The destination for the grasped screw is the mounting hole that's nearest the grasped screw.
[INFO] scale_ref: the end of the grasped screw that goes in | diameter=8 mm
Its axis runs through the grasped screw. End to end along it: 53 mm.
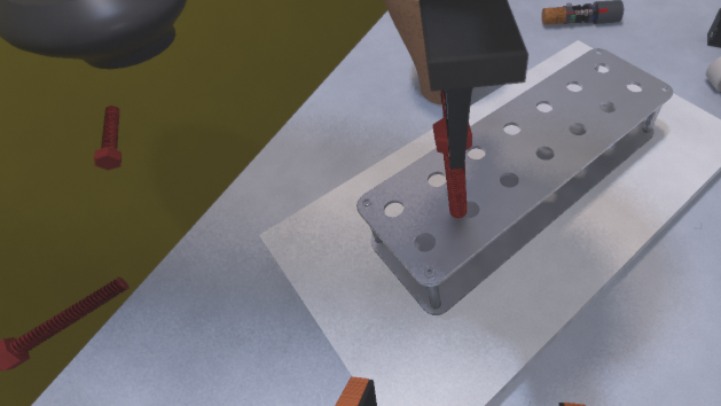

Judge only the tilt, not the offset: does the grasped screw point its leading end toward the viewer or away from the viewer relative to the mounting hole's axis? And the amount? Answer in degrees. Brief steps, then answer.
If it were straight, the grasped screw would be seen about 34° from end-on
It's seen about 32° from end-on
Its top leans 34 - 32 = 2° toward the viewer, so its leading end points away from the viewer
Answer: Away, 2°

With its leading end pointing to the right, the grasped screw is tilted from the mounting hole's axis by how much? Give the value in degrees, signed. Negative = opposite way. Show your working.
Leading end at [458, 211]
20 mm back along its center line: [456, 184]
If it were straight, that would be at [456, 183]
The difference has a component of 0.5 px to the left
At about 2.48 px/mm, that's 0.5 / 2.48 = 0.2 mm
Its top leans asin(0.2 / 20) = 1° that way, so its leading end points to the right
Answer: 1

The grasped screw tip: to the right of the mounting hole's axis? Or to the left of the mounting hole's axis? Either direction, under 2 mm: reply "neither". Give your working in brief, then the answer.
Leading end at [458, 211], mounting hole at [469, 209]
Gap along the axis ≈ 0.2 mm
Pushed straight in, it lands at [458, 211]
Its miss has a component of 11.0 px to the left
Scale that way ≈ 2.26 px/mm
Offset = 11.0 / 2.26 = 4.9 mm
Answer: Left

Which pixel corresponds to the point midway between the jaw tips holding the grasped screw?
[453, 144]

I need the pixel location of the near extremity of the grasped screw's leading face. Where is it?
[458, 218]

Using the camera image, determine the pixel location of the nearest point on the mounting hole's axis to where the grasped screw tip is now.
[469, 209]
